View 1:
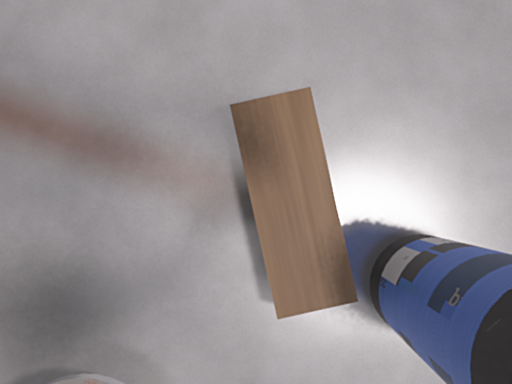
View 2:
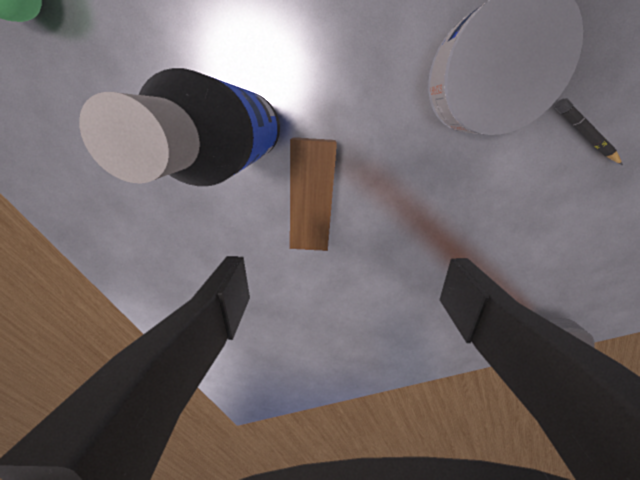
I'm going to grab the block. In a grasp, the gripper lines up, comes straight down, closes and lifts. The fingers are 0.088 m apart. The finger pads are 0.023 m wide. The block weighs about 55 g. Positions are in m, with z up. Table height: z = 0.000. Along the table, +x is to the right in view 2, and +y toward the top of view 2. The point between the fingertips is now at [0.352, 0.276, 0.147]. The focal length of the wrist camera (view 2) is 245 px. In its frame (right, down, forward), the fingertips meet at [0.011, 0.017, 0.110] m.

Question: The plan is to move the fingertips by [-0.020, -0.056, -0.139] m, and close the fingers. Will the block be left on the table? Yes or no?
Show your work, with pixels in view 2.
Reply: Open fingertips: [272, 244] and [355, 245]
Their height above the table: 0.008 m
Way in: clear.
The fingers overlap it by 0.016 m from their tips.
Width at the pads: 0.037 m
Once gripped, the pads press on it head-on.
Weight: about 55 g
Center of mass: [311, 197], 0.048 m horizontally from the middle of where it's gripped
The pads can hold that.
Answer: No

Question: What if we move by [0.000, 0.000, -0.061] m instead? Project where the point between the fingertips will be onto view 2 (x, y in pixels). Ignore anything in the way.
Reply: [338, 225]

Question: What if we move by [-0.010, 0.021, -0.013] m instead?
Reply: [323, 223]

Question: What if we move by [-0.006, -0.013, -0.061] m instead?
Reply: [329, 242]

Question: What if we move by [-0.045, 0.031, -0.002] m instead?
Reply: [236, 212]

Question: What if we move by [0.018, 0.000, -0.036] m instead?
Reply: [372, 242]

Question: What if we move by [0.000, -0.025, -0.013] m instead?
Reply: [341, 302]

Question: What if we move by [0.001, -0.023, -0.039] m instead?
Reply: [340, 272]

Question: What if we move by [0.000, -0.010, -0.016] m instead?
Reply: [342, 277]
